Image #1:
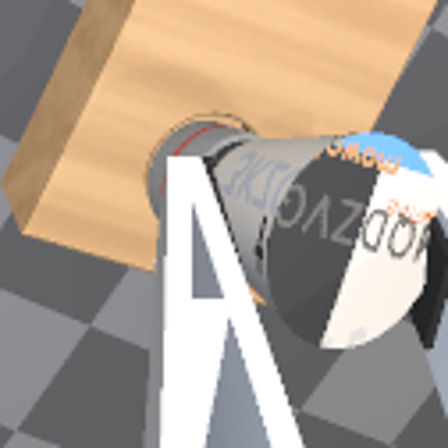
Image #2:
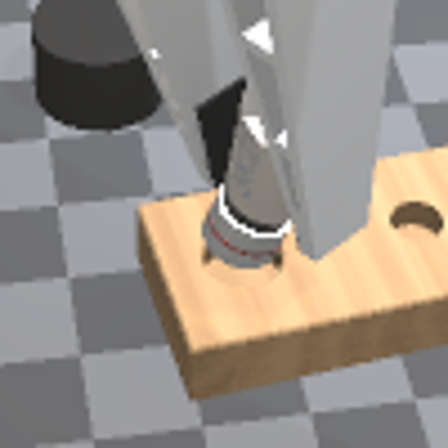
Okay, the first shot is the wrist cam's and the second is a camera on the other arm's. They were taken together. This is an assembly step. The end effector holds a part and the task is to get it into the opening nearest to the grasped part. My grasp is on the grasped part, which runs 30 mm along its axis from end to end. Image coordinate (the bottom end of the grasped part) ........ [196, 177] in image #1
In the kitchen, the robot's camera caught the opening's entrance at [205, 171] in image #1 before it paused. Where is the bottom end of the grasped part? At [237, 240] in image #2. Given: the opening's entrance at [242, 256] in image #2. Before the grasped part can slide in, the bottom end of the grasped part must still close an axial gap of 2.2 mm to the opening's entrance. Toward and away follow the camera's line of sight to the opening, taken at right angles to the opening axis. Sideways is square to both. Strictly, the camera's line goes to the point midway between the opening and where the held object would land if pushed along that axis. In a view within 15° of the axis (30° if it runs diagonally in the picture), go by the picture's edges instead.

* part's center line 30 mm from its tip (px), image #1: [357, 242]
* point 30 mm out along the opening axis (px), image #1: [301, 309]
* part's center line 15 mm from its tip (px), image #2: [269, 182]
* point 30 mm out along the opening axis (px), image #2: [249, 126]
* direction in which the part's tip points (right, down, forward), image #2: [-0.38, 0.63, 0.68]
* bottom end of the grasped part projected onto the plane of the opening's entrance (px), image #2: [236, 248]
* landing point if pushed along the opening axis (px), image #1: [190, 169]

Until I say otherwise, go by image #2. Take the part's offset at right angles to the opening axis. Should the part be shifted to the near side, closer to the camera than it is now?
Yes

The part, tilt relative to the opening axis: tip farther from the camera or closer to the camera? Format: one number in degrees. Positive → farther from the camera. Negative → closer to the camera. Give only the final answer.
+0.4

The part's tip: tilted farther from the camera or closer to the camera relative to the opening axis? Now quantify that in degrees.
farther, 0.4°

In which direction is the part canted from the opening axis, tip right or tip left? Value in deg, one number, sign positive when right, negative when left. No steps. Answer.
-18.4

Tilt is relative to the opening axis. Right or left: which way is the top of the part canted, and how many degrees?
Right, 18.4 degrees
